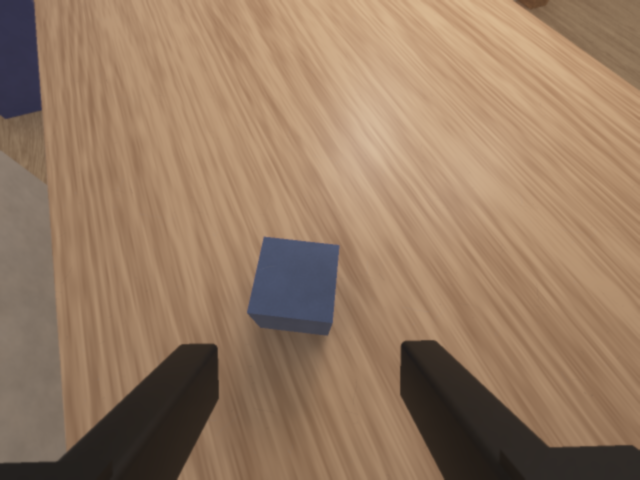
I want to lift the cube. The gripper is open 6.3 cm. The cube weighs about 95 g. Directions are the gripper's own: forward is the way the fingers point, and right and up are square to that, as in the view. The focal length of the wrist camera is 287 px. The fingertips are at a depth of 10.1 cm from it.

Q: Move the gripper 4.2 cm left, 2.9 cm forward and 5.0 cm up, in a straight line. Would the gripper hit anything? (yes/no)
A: no

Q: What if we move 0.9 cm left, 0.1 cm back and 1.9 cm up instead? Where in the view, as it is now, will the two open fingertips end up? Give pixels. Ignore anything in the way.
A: [192, 319] and [376, 317]

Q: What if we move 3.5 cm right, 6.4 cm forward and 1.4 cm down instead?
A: [315, 335] and [423, 334]
